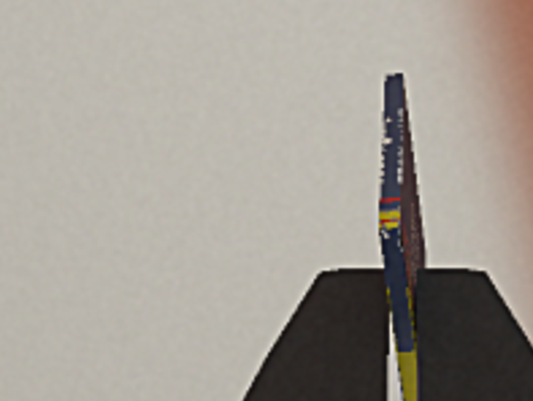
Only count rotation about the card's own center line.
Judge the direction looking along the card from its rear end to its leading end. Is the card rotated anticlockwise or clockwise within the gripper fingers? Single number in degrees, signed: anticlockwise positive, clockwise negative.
6.6

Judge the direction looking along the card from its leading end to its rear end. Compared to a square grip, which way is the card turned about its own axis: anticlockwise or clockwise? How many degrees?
6.6 degrees clockwise
